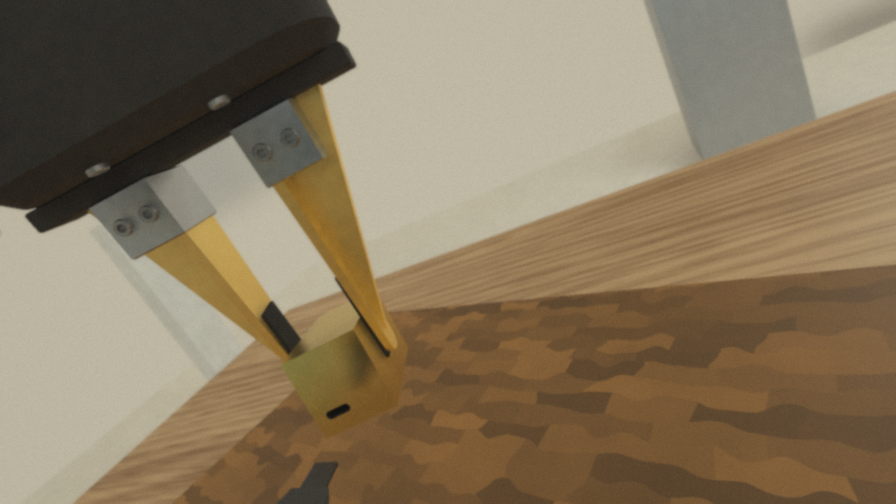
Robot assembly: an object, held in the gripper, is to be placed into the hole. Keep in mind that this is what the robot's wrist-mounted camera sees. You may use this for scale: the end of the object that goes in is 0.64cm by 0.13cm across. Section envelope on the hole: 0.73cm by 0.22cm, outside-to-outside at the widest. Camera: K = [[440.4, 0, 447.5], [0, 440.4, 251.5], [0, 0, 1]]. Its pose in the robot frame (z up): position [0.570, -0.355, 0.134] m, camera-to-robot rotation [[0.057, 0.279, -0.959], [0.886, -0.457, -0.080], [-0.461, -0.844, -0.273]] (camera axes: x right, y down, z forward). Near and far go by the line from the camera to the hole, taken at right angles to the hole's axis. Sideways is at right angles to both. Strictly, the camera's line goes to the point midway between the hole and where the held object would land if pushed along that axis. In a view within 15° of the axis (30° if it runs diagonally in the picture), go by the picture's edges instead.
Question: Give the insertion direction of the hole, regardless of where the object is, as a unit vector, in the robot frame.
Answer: [-1.00, 0.00, -0.10]
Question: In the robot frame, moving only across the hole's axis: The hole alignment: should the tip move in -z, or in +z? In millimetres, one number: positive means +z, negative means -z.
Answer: 2.5
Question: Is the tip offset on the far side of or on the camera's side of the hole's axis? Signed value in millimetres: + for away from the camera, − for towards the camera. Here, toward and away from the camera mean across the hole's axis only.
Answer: 1.0
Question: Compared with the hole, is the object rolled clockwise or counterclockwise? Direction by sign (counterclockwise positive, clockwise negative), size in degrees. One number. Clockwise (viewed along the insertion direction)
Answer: -23.3
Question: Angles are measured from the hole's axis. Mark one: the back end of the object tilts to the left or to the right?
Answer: left
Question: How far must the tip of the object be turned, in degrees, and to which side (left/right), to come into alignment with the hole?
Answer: 4.8 degrees, left
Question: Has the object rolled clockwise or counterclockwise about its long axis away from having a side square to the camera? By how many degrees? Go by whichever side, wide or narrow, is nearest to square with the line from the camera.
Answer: 32.0° counterclockwise
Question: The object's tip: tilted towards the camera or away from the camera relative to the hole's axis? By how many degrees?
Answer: 4.9° away
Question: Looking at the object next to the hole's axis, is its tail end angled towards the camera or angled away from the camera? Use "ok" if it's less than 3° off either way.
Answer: Towards
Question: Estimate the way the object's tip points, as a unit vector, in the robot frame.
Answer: [-0.98, -0.01, -0.21]
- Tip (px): (326, 464)
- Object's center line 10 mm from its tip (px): (313, 488)
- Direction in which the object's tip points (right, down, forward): [0.03, -0.09, 1.00]
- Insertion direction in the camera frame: [-0.01, -0.20, 0.98]
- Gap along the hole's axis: 21.3 mm
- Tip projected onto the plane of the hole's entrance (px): (344, 417)
